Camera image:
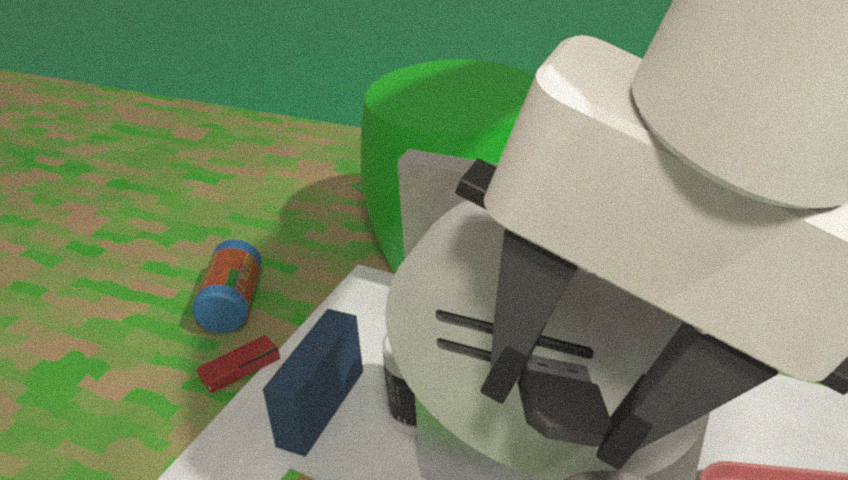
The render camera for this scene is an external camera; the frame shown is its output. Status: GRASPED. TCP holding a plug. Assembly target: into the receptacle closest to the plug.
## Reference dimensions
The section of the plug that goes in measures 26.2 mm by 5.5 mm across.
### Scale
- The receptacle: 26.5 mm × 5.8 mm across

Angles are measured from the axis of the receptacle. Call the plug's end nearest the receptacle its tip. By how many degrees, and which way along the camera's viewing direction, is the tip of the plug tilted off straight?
9° away from the camera

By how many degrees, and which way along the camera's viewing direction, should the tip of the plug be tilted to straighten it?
9° toward the camera

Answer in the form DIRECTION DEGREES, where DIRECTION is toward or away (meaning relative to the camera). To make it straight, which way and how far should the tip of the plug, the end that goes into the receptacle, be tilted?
toward 9

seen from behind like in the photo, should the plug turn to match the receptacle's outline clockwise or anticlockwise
anticlockwise

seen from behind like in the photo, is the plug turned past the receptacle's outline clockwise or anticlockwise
clockwise

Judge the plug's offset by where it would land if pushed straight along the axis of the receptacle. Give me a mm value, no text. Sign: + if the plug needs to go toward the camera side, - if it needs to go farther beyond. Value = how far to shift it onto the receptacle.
4.2

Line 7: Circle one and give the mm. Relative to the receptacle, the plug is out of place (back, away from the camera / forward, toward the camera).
Back, away from the camera, 4.2 mm

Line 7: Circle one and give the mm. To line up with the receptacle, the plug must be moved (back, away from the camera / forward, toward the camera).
Forward, toward the camera, 4.2 mm

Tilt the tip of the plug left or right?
Right

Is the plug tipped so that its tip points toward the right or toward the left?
Its tip points toward the left.

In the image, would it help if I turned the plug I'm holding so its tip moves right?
Yes
